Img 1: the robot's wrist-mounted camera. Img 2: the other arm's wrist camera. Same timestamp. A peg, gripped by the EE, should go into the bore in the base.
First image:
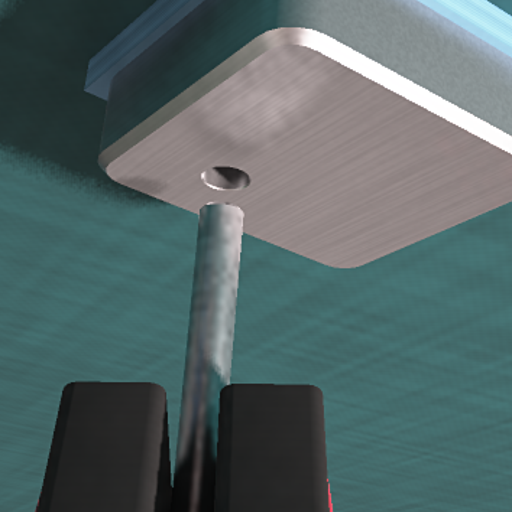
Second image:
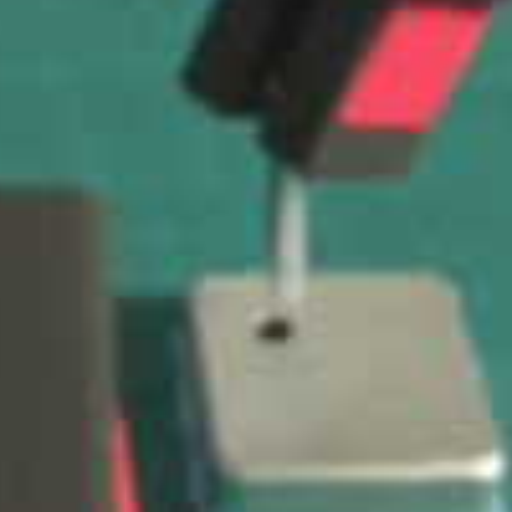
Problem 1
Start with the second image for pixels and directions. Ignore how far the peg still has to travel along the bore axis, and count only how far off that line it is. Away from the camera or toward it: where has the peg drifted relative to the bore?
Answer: Away from it
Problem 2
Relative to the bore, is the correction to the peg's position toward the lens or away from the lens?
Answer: Toward the lens
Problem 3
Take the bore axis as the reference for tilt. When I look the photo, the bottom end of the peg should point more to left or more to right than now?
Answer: left
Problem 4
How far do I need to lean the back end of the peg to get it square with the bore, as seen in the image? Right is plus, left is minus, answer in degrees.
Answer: 4°
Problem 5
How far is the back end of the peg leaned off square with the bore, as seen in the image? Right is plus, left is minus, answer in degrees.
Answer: -4°
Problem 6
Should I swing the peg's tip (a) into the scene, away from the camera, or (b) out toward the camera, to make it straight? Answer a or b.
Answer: b
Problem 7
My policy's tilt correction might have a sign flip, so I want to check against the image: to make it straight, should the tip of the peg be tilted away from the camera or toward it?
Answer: The tip should be tilted toward the camera.
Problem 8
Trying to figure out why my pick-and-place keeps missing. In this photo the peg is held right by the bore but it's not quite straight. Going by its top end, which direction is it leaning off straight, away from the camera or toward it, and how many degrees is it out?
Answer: Toward the camera, 4°
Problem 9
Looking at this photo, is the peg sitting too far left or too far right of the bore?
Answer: It's sitting too far right.
